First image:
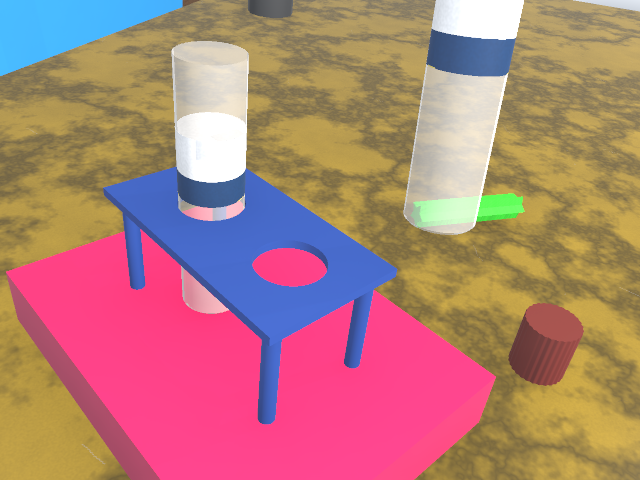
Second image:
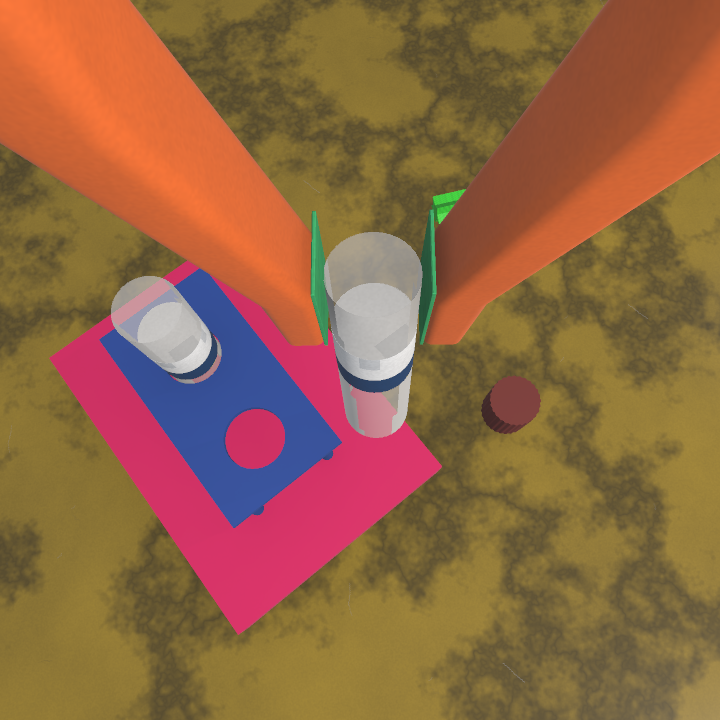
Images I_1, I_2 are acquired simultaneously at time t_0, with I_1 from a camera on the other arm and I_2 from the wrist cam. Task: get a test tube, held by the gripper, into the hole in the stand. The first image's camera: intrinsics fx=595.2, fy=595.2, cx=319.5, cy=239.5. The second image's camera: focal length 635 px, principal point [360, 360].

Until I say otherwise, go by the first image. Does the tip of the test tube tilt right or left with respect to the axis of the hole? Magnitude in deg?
Right, 2°

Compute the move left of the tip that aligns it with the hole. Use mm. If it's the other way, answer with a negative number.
37.9

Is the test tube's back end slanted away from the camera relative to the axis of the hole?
Yes

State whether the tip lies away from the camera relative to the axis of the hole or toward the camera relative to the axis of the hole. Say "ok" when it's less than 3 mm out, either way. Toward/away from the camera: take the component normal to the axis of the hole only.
Away

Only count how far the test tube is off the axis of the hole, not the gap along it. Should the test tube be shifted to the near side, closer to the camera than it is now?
Yes
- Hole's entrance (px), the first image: [290, 262]
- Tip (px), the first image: [438, 220]
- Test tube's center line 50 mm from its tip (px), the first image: [473, 31]
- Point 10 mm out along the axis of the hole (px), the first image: [292, 231]
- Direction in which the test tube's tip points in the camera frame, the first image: [-0.08, 0.89, 0.45]
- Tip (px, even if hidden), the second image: [376, 408]
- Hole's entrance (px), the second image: [254, 437]
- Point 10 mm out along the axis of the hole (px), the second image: [248, 432]
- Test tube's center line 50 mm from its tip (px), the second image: [374, 342]
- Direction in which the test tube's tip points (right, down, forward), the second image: [0.03, 0.40, 0.92]
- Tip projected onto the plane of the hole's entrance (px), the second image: [376, 415]
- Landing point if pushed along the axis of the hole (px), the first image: [430, 251]

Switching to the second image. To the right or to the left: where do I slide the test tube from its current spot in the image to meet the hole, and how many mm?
To the left, 40.7 mm
